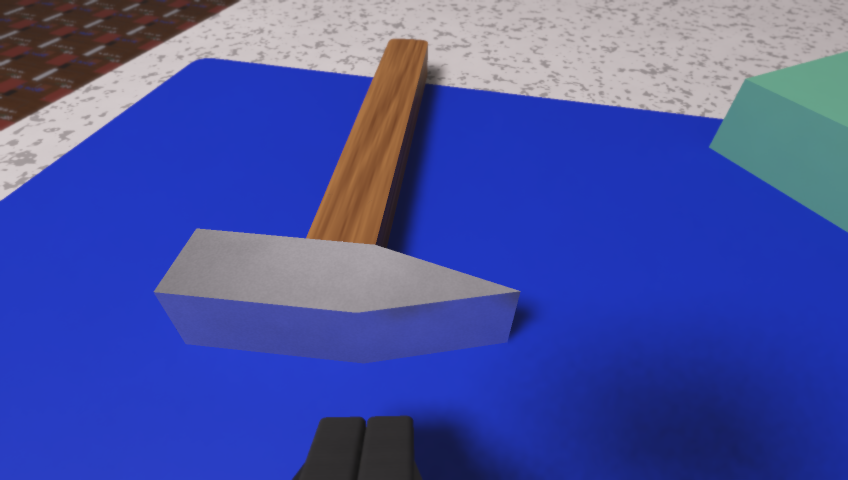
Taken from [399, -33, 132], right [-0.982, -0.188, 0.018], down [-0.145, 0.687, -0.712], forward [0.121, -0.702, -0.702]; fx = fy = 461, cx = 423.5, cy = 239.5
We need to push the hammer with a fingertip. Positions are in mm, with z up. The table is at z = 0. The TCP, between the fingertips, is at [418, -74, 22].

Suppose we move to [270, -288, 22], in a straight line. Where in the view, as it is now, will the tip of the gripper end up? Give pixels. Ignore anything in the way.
[755, 90]

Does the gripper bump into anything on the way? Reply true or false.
true

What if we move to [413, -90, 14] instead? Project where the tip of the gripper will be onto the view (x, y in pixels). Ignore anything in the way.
[404, 400]

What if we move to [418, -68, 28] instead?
[357, 460]
